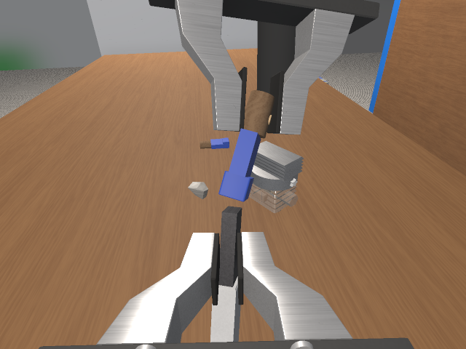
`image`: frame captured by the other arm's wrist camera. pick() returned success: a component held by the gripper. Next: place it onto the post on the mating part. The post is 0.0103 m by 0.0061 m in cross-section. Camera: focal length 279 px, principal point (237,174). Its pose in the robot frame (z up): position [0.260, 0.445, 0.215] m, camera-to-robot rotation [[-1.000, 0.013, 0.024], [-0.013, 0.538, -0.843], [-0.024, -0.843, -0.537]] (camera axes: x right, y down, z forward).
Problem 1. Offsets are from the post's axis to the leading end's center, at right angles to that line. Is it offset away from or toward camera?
Away

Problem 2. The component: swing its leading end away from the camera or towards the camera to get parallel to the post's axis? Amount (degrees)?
5 degrees away

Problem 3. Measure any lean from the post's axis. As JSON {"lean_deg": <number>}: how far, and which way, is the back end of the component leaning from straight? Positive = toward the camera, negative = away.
{"lean_deg": -5}
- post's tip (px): (232,209)
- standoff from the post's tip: 0.0044 m

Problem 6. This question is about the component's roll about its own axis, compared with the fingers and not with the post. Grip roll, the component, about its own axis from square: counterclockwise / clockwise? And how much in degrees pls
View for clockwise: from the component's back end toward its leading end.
21 degrees clockwise
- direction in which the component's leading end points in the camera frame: [-0.27, 0.96, 0.04]
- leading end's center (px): (233,196)
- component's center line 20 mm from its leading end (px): (247,150)
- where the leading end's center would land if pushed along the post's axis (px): (233,207)

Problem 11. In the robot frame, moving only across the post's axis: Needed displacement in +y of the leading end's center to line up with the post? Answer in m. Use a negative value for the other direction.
0.0041

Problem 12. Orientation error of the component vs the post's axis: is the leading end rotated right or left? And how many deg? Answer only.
13 degrees left

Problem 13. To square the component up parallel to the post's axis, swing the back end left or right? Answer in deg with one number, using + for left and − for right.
13

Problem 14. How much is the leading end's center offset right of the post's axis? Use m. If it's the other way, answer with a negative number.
0.0004

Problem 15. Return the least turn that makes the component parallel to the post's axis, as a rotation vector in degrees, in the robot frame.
[-6, 12, 5]

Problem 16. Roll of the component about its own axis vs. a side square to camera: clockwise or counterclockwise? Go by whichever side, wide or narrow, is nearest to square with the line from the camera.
clockwise

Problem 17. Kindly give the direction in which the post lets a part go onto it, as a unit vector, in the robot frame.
[0.07, 0.42, -0.91]

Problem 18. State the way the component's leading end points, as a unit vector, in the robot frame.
[0.29, 0.49, -0.82]
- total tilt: 14 degrees
